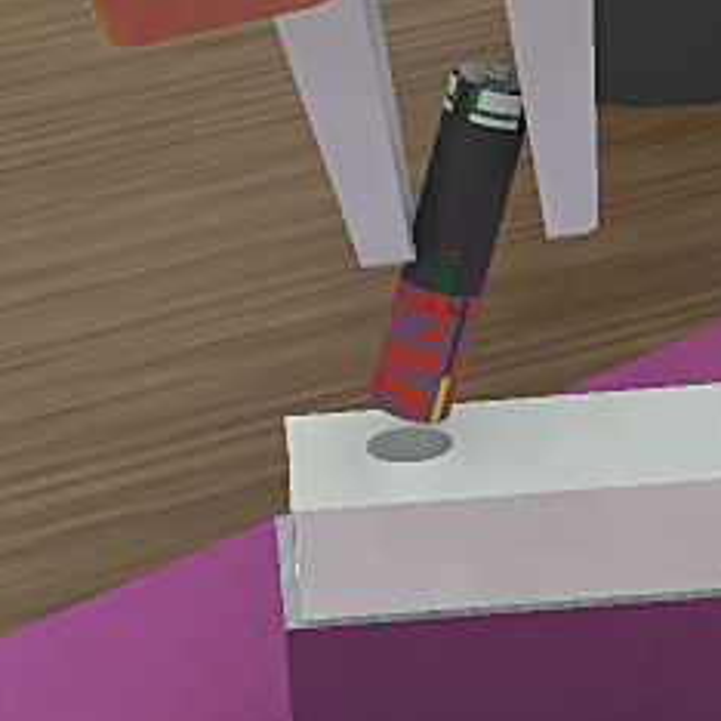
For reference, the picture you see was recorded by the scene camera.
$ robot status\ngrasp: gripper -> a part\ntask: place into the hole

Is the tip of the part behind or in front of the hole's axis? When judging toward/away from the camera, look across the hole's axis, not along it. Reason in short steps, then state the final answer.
Lower end at [408, 407], hole at [409, 444]
Gap along the axis ≈ 3.8 mm
Pushed straight in, it lands at [409, 435]
Its miss has a component of 9.4 px away from the viewer
Scale that way ≈ 3.2 px/mm
Offset = 9.4 / 3.2 = 2.9 mm
Answer: Behind

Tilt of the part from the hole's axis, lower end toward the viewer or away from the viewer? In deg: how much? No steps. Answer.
Toward, 2 degrees

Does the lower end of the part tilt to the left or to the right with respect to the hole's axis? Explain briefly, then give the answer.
Lower end at [408, 407]
30 mm back along its center line: [467, 185]
If it were straight, that would be at [395, 182]
The difference has a component of 71.6 px to the right
At about 8.19 px/mm, that's 71.6 / 8.19 = 8.7 mm
Its top leans asin(8.7 / 30) = 17° that way, so its lower end points to the left
Answer: Left

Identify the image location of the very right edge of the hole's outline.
[452, 442]

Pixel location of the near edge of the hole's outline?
[410, 462]

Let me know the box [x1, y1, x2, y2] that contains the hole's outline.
[365, 427, 452, 462]

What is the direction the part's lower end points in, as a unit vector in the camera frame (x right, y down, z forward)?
[-0.22, 0.89, 0.39]

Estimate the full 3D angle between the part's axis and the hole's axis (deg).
17 degrees
